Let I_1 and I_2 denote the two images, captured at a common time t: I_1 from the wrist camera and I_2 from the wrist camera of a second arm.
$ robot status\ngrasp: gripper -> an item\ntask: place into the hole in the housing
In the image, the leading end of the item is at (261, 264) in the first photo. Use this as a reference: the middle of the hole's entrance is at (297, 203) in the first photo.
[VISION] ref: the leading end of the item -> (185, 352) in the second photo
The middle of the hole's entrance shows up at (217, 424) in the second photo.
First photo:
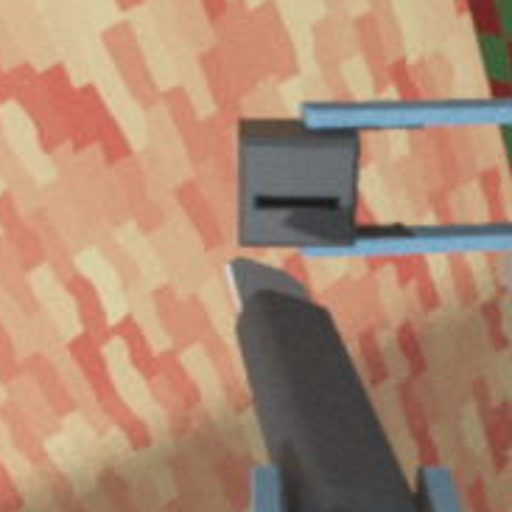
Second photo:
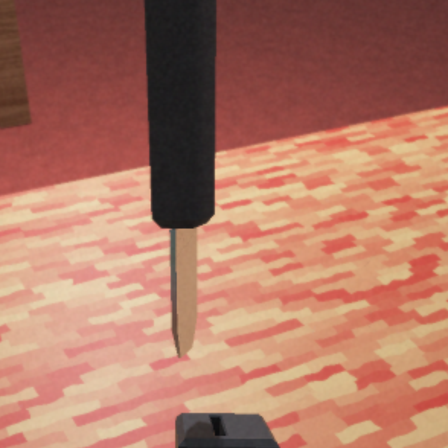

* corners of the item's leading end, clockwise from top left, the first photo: (239, 255), (284, 269), (283, 272), (238, 258)
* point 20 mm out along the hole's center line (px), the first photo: (302, 228)
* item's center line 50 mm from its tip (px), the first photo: (297, 363)
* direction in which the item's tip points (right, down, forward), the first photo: [-0.12, -0.49, 0.86]
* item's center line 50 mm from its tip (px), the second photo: (182, 140)
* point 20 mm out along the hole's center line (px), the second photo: (221, 348)
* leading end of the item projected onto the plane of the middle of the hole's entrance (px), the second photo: (184, 415)
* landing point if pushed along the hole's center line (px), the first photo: (259, 240)

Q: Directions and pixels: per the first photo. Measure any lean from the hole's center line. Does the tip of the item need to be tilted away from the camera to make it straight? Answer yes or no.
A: yes

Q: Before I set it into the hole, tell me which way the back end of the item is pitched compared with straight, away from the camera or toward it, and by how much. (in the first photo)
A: Away from the camera by 3°

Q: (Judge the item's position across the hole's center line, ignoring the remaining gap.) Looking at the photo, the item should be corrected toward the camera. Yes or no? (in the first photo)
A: Yes

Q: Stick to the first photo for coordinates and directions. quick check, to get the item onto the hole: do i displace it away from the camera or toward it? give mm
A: toward the camera, 7.4 mm

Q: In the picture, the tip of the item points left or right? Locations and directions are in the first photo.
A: left

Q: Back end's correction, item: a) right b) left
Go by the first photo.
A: b

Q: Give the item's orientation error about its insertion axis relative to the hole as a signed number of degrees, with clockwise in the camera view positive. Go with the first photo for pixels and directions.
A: 19°

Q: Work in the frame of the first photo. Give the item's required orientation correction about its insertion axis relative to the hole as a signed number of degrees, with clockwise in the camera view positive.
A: -19°
